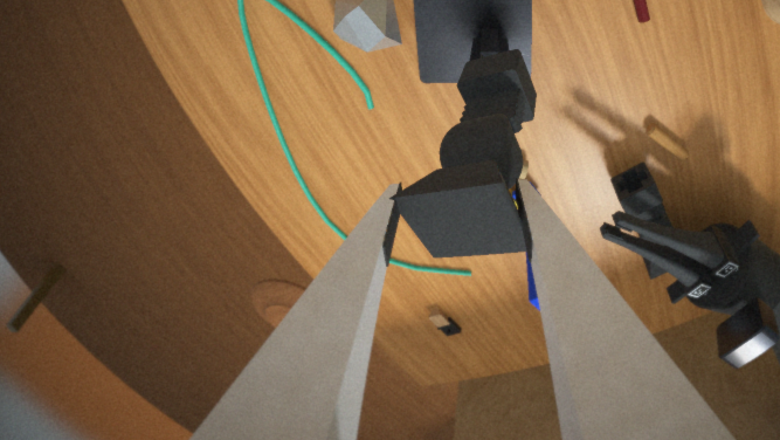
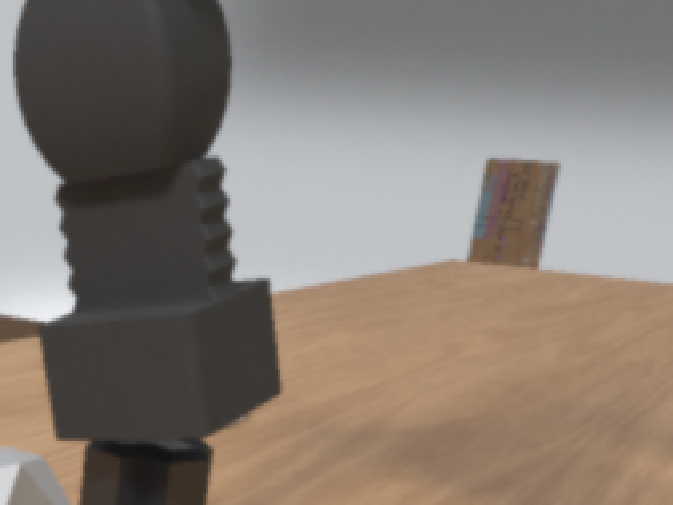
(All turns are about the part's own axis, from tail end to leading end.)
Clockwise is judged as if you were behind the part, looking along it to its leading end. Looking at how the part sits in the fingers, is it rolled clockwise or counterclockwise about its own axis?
Counterclockwise
